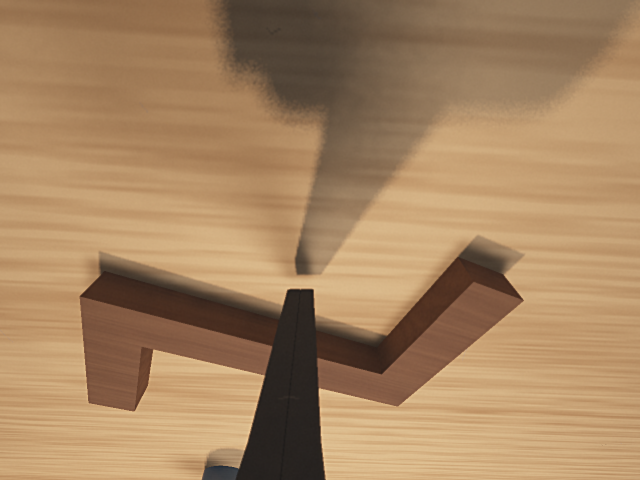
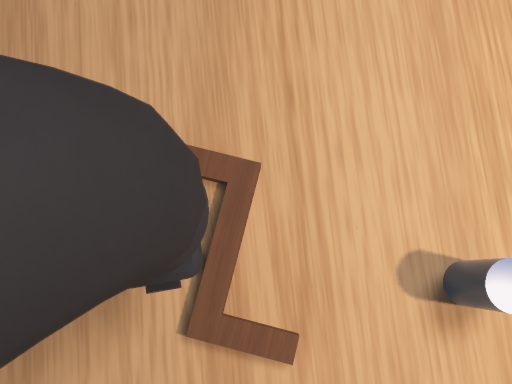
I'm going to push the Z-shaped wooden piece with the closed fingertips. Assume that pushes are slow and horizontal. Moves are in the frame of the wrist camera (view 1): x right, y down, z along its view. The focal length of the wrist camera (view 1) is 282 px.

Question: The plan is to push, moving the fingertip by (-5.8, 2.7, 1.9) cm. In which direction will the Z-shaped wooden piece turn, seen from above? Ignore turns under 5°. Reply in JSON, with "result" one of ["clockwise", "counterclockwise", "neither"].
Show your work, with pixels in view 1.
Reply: The push goes from (301, 294) to (180, 343).
In view 1, it goes mostly left.
The center of mass is at (269, 347).
The push's line passes above the center of mass.
Pushing left, above the center of mass, turns it counterclockwise.
Answer: {"result": "counterclockwise"}

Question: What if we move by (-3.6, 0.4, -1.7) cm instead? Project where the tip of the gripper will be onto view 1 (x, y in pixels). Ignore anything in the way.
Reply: (193, 316)

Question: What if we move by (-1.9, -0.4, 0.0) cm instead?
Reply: (253, 283)

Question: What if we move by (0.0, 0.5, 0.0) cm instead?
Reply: (301, 306)
